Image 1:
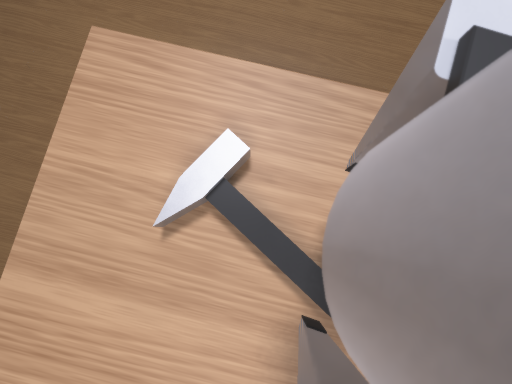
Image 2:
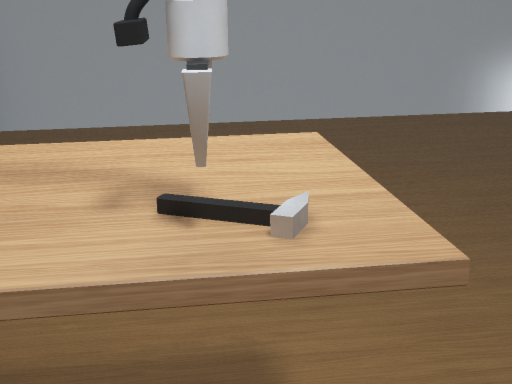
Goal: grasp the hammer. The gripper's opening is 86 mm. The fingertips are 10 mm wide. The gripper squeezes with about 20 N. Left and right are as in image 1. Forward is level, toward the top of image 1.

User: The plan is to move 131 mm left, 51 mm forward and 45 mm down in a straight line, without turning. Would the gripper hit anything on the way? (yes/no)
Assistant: no
